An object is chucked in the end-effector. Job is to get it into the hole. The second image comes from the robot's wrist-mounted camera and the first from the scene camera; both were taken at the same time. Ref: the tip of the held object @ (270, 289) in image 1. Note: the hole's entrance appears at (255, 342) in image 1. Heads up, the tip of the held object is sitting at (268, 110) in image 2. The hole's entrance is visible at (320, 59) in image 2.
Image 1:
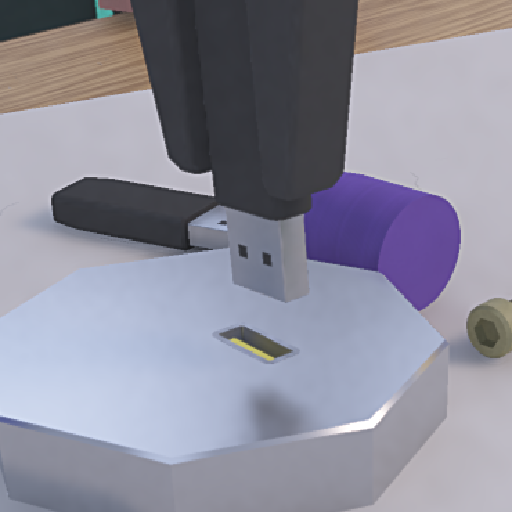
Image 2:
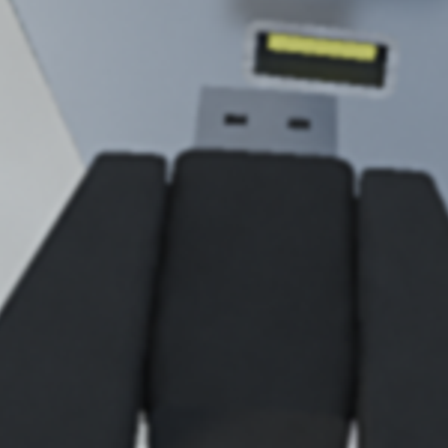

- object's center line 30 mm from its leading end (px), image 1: (251, 72)
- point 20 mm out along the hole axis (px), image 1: (248, 213)
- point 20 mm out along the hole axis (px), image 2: (301, 175)
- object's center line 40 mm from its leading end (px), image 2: (249, 407)
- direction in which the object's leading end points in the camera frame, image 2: [0.01, -0.54, 0.84]
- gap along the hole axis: 10 mm
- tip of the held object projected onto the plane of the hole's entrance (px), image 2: (278, 58)
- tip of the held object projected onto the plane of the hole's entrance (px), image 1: (273, 350)
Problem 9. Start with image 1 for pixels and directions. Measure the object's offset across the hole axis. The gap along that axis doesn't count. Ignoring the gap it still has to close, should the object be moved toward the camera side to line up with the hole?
No
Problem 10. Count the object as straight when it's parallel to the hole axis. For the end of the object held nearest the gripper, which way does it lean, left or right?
left
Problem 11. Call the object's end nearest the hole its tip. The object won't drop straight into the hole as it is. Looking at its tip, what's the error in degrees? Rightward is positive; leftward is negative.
+2.4°
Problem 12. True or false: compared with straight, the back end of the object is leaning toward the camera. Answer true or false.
false
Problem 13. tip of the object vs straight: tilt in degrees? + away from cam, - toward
-3.3°
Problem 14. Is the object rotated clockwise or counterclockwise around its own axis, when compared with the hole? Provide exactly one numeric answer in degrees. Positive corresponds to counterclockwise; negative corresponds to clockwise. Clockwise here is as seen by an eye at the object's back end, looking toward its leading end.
0.7
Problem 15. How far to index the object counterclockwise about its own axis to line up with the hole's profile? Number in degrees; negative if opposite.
-0.7
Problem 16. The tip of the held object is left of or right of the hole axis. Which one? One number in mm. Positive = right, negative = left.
3
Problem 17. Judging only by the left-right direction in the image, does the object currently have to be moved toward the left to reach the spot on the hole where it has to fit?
Yes
